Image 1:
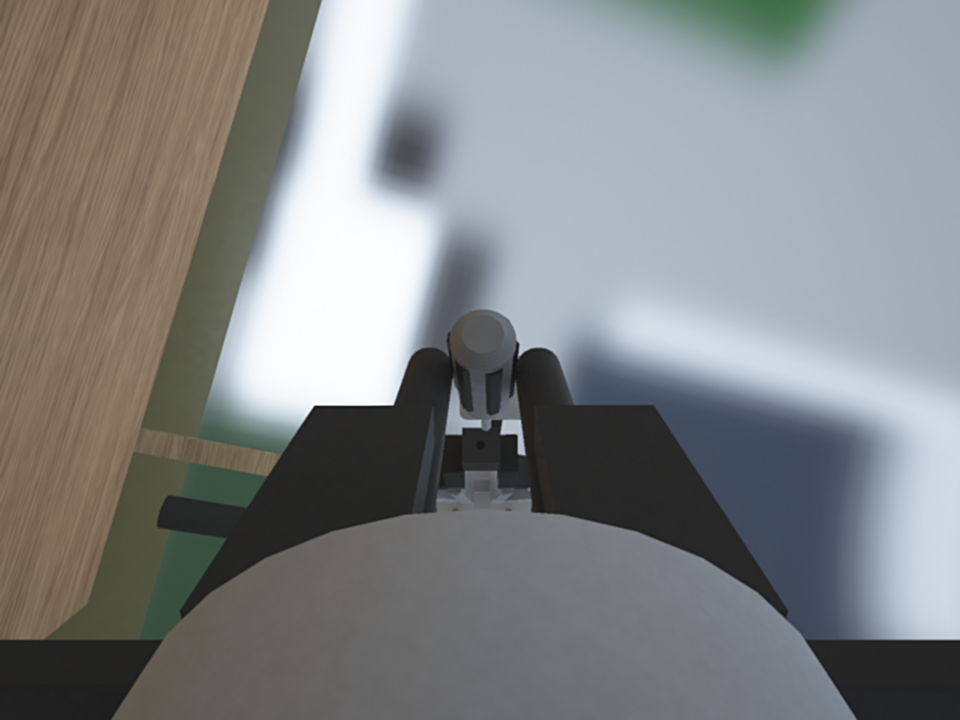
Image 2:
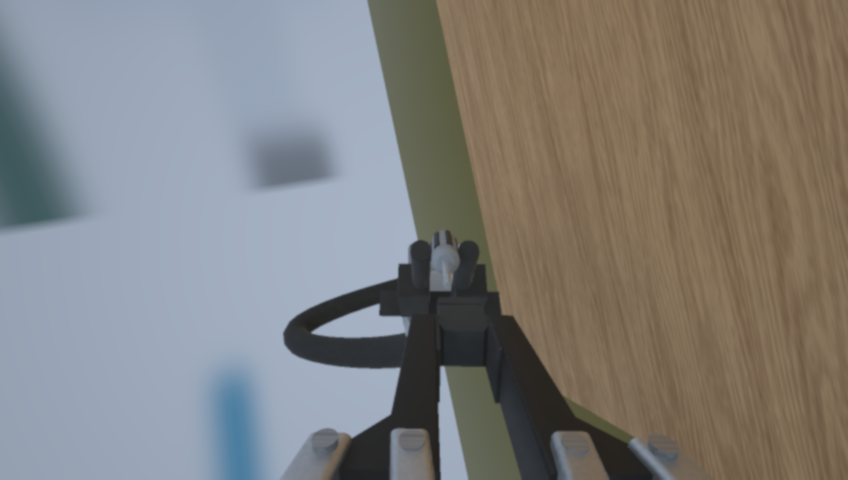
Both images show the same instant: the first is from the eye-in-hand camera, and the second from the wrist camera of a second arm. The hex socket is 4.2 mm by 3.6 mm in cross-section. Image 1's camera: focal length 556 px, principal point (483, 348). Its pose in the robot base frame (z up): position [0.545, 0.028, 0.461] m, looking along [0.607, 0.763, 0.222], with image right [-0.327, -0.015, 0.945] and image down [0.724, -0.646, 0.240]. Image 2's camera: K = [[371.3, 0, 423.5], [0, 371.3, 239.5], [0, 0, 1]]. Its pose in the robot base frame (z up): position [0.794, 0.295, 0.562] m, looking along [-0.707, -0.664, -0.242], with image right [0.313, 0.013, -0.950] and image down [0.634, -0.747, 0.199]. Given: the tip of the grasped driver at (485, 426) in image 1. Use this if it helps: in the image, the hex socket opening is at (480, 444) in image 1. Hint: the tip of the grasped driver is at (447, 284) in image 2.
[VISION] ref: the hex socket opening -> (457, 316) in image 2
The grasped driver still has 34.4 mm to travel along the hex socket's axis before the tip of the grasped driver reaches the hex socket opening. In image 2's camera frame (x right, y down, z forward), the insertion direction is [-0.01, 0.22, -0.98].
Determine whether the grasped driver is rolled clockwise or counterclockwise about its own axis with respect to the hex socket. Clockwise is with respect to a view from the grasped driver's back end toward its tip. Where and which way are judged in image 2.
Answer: clockwise
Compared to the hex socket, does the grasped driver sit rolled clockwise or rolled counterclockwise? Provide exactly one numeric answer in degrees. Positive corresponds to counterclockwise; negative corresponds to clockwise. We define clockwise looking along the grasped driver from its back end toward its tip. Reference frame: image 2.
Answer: -18
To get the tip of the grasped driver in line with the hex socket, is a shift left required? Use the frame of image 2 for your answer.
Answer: no
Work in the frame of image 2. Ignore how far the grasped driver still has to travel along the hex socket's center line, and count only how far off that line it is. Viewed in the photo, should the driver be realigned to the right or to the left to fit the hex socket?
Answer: Right
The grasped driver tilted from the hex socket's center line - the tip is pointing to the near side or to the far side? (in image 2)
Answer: far side
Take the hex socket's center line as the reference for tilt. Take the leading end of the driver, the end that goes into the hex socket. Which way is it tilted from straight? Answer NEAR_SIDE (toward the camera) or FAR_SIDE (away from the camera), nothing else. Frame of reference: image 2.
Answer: FAR_SIDE
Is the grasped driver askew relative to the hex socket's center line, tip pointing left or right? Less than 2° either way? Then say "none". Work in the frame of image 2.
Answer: none
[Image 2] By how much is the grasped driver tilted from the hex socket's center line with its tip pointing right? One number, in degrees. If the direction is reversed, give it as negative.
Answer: -1
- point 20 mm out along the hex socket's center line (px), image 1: (480, 434)
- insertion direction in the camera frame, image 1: [0.00, 0.36, 0.93]
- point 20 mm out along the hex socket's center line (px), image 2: (454, 296)
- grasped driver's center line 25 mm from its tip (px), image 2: (446, 267)
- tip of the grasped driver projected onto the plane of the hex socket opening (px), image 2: (452, 315)
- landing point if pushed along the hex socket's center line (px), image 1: (485, 444)
